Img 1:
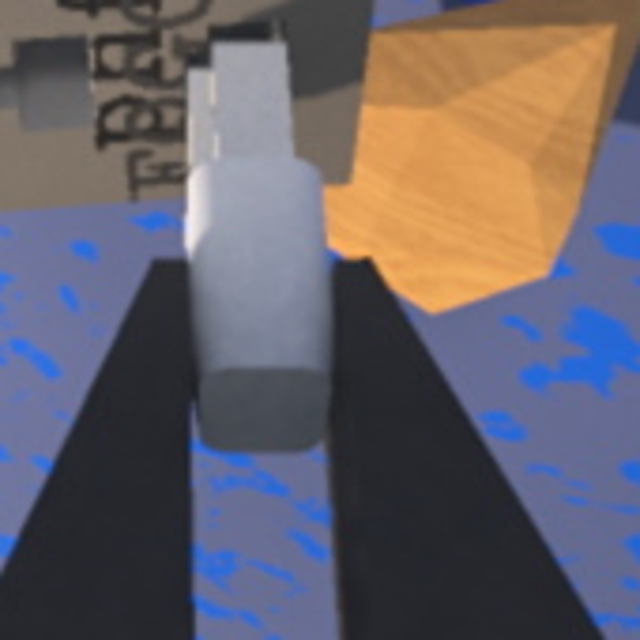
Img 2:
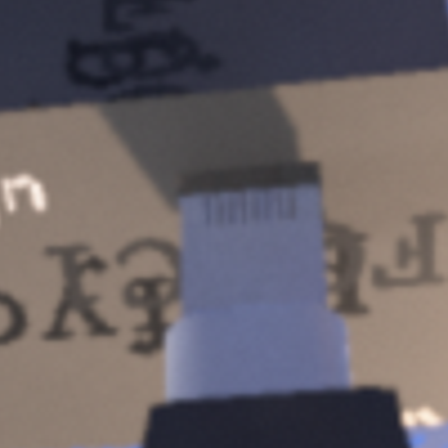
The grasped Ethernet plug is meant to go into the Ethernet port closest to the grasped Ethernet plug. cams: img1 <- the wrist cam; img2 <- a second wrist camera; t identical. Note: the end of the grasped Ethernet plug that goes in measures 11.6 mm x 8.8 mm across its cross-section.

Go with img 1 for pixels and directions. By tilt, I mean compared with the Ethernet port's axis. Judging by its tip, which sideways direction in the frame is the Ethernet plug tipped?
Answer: Right
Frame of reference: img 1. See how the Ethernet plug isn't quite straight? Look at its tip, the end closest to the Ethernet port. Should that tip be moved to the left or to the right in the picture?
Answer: Left
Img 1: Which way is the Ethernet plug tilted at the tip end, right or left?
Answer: Right
